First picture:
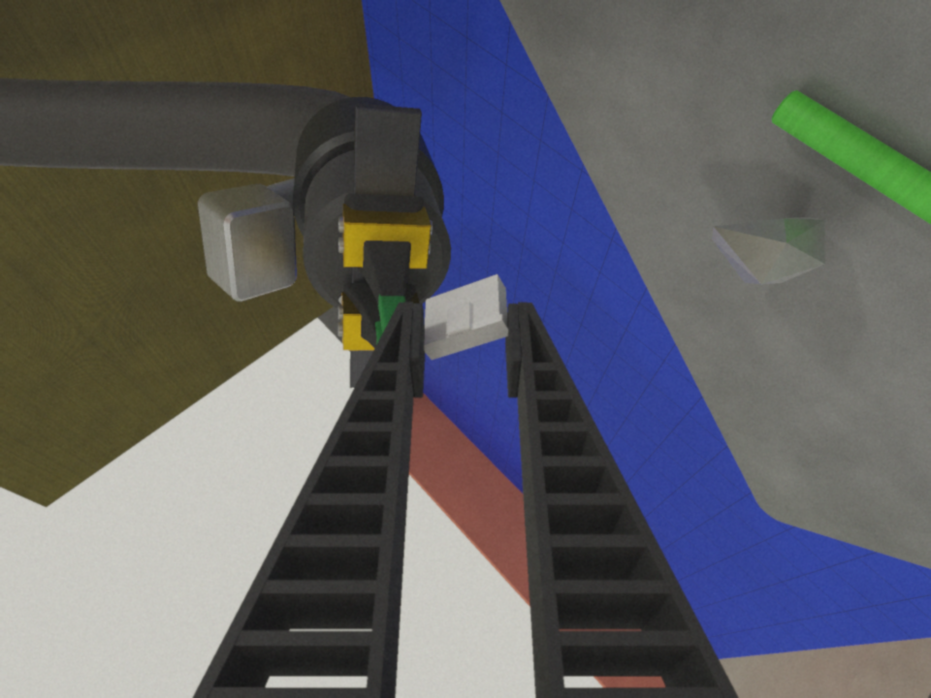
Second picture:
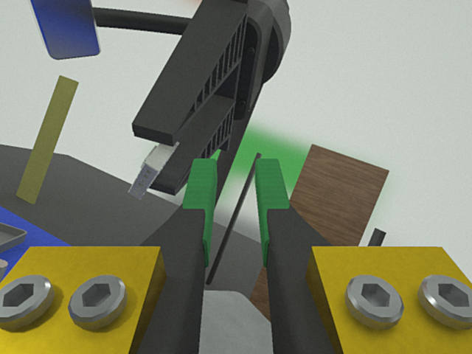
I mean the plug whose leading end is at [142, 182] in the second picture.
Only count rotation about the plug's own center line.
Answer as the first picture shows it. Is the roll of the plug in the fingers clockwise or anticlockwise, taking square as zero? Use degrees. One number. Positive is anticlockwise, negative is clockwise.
26.1
